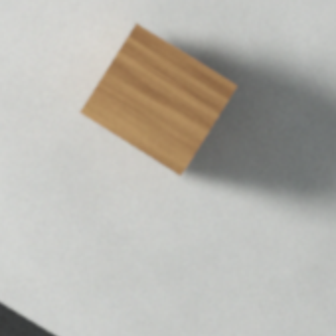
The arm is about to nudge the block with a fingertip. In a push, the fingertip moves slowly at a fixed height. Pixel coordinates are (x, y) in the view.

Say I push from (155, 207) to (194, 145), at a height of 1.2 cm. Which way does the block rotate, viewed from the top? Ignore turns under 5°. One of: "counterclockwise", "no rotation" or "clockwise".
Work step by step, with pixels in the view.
In the view, it goes mostly up.
The center of mass is at (159, 101).
The push's line passes right of the center of mass.
Pushing up, right of the center of mass, turns it counterclockwise.
Answer: counterclockwise
